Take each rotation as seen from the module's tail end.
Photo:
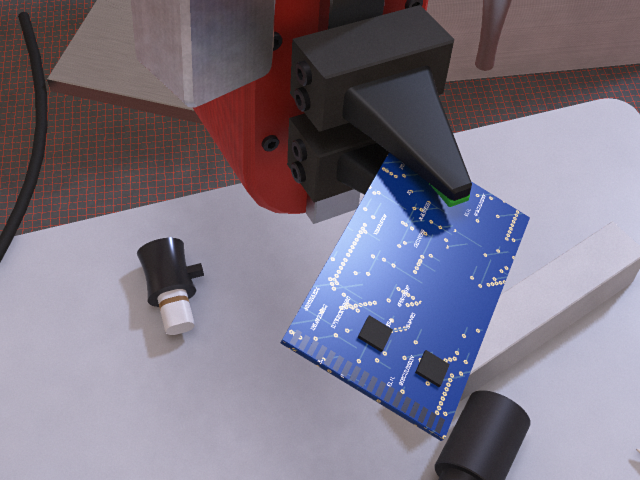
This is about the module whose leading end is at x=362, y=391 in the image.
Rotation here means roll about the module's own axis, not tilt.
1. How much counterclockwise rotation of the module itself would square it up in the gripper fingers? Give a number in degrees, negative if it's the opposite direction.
-18
